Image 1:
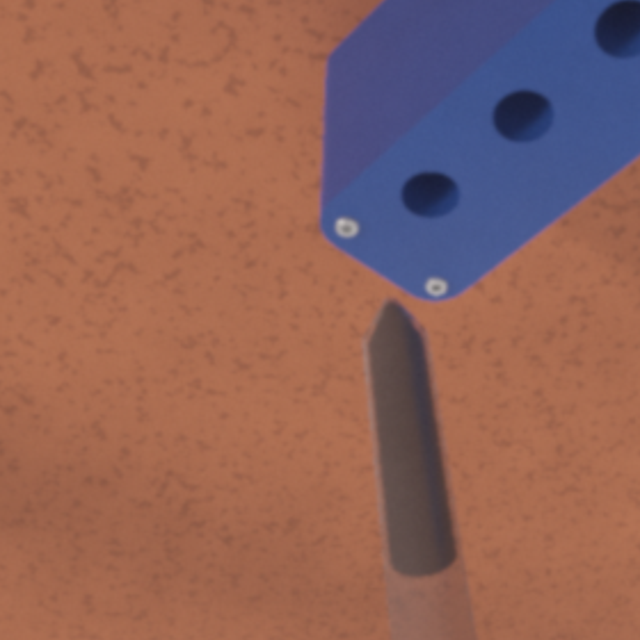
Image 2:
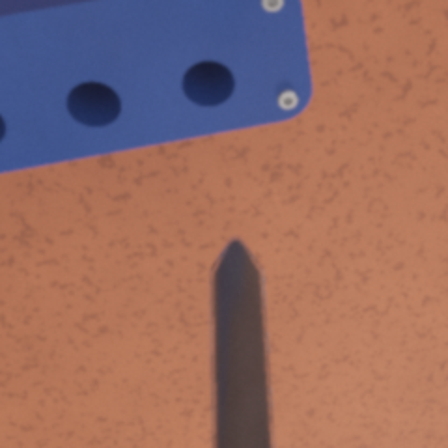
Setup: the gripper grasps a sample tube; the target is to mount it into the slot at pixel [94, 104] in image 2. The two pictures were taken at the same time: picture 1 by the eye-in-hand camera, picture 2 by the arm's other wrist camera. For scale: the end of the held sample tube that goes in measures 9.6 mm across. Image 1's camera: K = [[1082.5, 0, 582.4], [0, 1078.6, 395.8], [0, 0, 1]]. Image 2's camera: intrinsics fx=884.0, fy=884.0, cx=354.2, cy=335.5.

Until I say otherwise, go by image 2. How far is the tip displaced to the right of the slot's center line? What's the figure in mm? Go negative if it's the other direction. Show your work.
Tip at (235, 240), slot at (94, 104)
Gap along the axis ≈ 34.8 mm
Pushed straight in, it lands at (216, 127)
Its miss has a component of 119.6 px right
Scale that way ≈ 5.06 px/mm
Offset = 119.6 / 5.06 = 23.6 mm
So: +23.6
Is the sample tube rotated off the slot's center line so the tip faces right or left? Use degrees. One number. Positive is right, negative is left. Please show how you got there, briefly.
Tip at (235, 240)
30 mm back along its center line: (240, 367)
If it were straight, that would be at (257, 366)
The difference has a component of 16.5 px left
At about 6.28 px/mm, that's 16.5 / 6.28 = 2.6 mm
Its tail end leans asin(2.6 / 30) = 5° that way, so its tip points right
So: +5
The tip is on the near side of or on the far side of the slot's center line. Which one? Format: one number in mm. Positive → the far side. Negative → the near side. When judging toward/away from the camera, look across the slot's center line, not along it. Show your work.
Image 2: tip at (235, 240), slot at (94, 104)
Image 1: tip at (390, 302), slot at (523, 116)
Let g be the gap along the axis, d the offset away from image 2's camera, and s the offset to the right in image 2
s ≈ 23.6 mm
In image 2 it looks 22.7 mm out along the axis: 0.56 g + 0.83 d - 0.09 s = 22.7
In image 1 it looks 23.8 mm out along the axis: 0.58 g - 0.73 d + 0.37 s = 23.8
Solving: g = 34.4 mm, d = 6.7 mm
So: +6.7
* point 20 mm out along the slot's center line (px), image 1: (535, 192)
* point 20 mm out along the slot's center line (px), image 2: (95, 168)
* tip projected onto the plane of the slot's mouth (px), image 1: (387, 161)
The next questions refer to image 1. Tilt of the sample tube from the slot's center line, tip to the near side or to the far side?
far side
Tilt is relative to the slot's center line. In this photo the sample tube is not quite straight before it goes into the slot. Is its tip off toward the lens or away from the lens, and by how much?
Away from the lens, 3°
